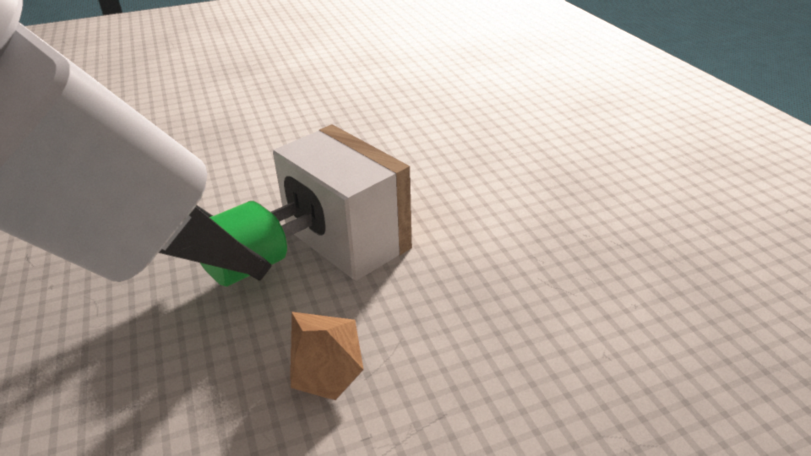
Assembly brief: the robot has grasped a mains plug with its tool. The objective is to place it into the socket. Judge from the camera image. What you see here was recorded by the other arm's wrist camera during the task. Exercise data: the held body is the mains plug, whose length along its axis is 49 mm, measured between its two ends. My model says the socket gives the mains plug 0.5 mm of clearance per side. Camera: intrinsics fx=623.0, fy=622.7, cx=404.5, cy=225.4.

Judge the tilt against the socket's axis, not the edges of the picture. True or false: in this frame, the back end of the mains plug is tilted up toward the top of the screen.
True

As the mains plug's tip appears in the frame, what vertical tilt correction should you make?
Tip tilted up

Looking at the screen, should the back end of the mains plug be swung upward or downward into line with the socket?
downward

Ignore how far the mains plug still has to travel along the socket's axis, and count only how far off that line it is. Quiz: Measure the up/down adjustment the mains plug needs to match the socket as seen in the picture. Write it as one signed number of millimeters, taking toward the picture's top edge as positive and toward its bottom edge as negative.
+2.8 mm

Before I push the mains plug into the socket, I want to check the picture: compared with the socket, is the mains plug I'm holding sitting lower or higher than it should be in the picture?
lower

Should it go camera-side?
Yes.

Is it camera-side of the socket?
No.
